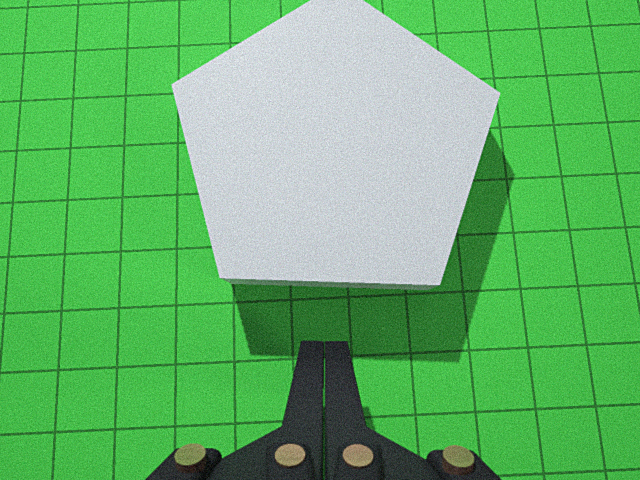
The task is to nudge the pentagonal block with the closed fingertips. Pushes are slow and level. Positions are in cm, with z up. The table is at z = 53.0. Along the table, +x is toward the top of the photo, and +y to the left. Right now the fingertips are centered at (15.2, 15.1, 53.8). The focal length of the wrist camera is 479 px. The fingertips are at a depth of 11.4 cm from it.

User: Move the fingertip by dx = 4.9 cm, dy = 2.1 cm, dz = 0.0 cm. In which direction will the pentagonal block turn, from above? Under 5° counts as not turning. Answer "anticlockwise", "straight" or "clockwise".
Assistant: clockwise

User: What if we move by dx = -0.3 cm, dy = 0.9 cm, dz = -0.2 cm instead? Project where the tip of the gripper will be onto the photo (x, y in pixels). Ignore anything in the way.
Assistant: (288, 386)

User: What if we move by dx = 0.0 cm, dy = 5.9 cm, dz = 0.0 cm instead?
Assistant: (75, 373)

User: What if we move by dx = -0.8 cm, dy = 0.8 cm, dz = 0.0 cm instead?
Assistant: (290, 408)

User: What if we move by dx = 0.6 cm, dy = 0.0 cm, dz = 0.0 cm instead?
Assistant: (324, 346)

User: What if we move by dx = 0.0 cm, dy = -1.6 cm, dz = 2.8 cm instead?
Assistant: (414, 386)
